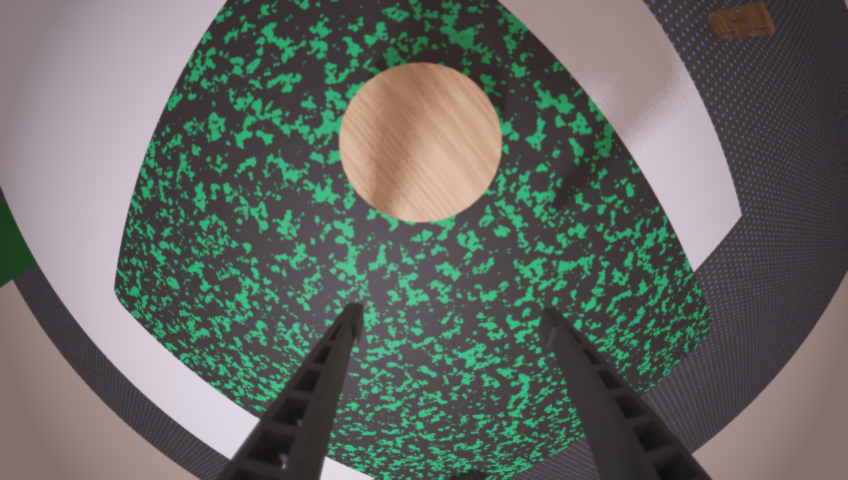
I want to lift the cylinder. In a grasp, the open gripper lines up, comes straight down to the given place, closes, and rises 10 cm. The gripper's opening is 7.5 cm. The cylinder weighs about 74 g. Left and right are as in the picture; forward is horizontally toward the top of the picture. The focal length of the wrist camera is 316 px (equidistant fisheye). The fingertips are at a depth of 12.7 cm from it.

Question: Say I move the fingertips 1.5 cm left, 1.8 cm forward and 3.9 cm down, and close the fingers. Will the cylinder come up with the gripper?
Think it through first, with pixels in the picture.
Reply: Open fingertips: (345, 238) and (494, 244)
Their height above the table: 2.0 cm
Way in: clear.
Between the pads: nothing. They close 0.9 cm to the side of it.
Answer: No.
